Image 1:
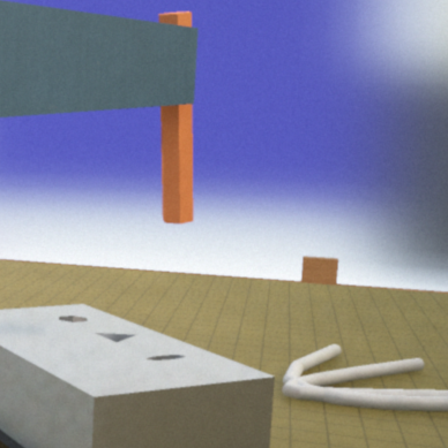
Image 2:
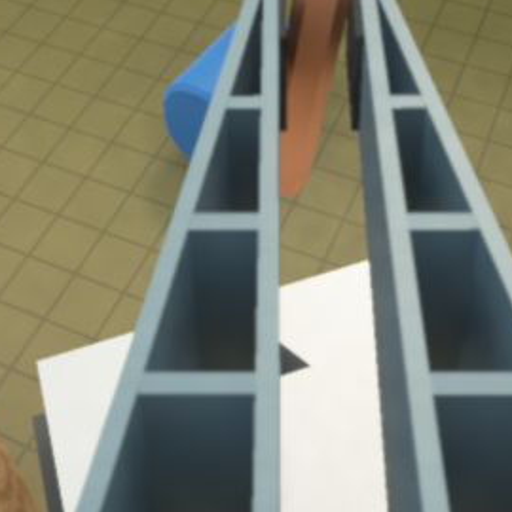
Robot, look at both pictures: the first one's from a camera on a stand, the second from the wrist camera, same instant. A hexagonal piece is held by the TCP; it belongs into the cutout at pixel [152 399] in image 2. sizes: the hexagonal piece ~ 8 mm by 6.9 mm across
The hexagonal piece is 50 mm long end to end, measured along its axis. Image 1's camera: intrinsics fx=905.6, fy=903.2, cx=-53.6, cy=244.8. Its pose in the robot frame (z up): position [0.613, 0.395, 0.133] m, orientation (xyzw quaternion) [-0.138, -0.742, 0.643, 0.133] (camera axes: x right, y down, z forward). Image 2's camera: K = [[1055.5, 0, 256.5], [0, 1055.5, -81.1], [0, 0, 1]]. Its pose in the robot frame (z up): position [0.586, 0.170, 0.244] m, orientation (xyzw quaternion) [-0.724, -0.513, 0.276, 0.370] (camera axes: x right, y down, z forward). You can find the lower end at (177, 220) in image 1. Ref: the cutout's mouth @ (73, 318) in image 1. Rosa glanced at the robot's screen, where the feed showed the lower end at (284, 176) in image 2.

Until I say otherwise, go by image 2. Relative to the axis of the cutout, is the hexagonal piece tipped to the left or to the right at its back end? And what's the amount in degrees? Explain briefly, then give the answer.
Lower end at (284, 176)
30 mm back along its center line: (309, 56)
If it were straight, that would be at (283, 39)
The difference has a component of 23.6 px to the right
At about 6.76 px/mm, that's 23.6 / 6.76 = 3.5 mm
Its back end leans asin(3.5 / 30) = 7° that way, so its lower end points to the left
So: 7° right
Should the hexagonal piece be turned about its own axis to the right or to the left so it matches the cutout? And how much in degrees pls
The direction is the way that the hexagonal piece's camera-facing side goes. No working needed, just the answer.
2° left
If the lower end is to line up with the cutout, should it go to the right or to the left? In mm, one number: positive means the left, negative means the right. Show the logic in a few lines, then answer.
Lower end at (284, 176), cutout at (152, 399)
Gap along the axis ≈ 30.4 mm
Pushed straight in, it lands at (285, 290)
Its miss has a component of 139.2 px to the right
Scale that way ≈ 5.77 px/mm
Offset = 139.2 / 5.77 = 24.1 mm
So: 24.1
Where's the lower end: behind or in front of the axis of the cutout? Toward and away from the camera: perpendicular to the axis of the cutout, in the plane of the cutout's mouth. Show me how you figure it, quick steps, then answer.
Image 2: lower end at (284, 176), cutout at (152, 399)
Image 1: lower end at (177, 220), cutout at (73, 318)
Let g be the gap along the axis, d the offset away from image 2's camera, and s the offset to the right in image 2
s ≈ 24.1 mm
In image 2 it looks 29.1 mm out along the axis: 0.52 g + 0.85 d - 0.1 s = 29.1
In image 1 it looks 25.9 mm out along the axis: 0.98 g + 0.06 d - 0.2 s = 25.9
Solving: g = 30.2 mm, d = 18.6 mm
So: Behind
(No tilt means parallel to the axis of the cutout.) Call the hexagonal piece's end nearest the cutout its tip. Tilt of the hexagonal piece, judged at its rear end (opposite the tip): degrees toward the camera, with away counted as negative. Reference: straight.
7°
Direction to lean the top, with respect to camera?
Away from the camera.
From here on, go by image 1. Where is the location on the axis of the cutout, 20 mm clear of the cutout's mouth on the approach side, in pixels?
(75, 247)
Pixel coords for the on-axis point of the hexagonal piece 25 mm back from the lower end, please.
(176, 120)
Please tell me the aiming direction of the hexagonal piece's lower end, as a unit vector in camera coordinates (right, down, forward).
[0.08, 0.96, 0.27]
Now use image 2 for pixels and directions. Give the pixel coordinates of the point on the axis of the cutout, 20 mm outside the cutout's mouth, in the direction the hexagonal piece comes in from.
(142, 327)
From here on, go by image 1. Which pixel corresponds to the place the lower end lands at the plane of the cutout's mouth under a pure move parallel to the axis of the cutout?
(171, 338)
